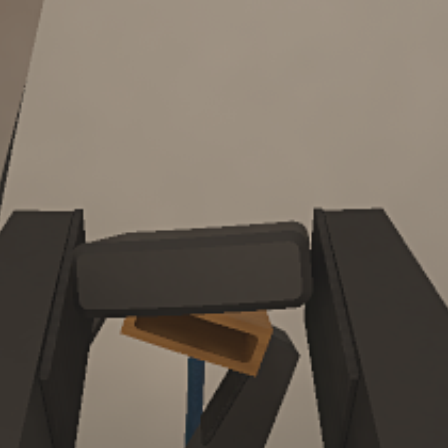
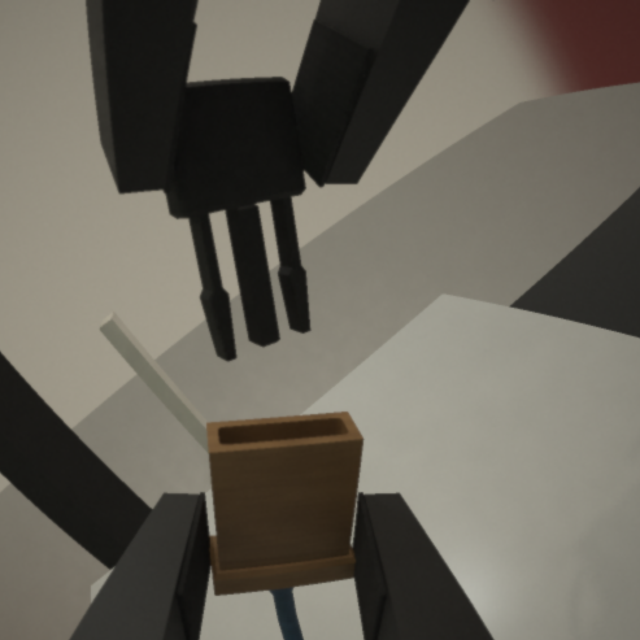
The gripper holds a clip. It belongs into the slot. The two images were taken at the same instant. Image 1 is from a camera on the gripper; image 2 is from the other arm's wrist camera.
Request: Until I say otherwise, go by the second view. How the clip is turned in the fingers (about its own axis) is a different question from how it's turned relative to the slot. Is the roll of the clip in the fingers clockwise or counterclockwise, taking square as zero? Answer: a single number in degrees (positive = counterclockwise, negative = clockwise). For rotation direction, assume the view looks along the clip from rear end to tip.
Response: 4
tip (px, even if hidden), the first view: (231, 243)
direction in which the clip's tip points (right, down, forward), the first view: [0.14, 0.20, 0.97]
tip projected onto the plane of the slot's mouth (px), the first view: (229, 235)
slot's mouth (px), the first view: (196, 332)
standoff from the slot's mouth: 8.0 mm
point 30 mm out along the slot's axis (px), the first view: (195, 395)
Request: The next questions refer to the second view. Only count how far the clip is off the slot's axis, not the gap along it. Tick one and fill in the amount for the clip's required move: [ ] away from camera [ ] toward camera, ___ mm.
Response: Toward camera, 17.1 mm
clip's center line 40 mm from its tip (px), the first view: (195, 270)
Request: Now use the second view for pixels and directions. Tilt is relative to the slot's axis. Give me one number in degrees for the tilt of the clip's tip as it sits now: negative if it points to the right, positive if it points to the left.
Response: -9°
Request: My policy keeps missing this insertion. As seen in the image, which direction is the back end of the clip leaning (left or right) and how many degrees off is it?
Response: Left, 9 degrees
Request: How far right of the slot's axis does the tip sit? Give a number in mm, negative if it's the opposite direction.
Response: -3.1
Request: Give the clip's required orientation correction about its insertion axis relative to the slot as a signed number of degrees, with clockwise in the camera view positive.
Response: 23°
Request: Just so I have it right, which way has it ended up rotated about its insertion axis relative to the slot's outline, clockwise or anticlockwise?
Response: Anticlockwise
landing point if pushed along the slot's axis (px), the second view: (265, 382)
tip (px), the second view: (264, 342)
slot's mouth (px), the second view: (283, 430)
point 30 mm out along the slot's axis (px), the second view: (285, 236)
